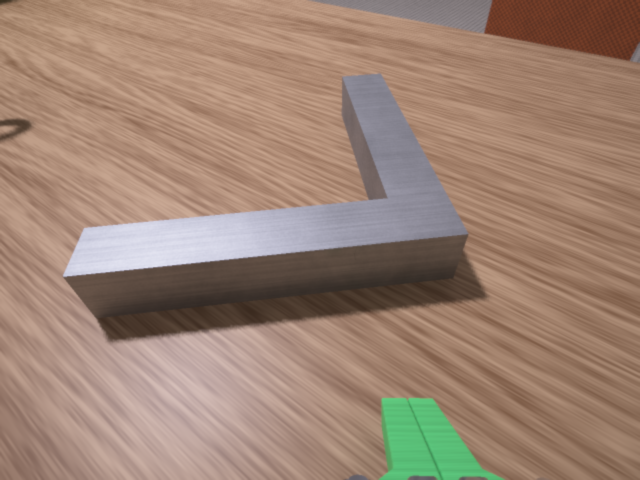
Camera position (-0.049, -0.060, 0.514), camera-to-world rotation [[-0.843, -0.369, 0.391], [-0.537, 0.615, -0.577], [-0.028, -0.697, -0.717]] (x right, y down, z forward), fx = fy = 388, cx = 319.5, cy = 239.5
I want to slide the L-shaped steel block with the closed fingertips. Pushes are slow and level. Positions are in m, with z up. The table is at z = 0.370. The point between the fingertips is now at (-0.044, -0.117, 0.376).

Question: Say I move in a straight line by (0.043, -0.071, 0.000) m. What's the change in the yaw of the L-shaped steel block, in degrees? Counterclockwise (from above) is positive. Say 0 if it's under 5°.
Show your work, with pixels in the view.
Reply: The push goes from (407, 412) to (385, 240).
In the view, it goes mostly up.
The center of mass is at (330, 196). Projected to the push's height, it's at (331, 209).
The push's line passes right of the center of mass.
Pushing up, right of the center of mass, turns it counterclockwise.
Answer: 8

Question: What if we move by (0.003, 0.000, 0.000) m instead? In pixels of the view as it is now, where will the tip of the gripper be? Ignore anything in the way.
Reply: (400, 409)
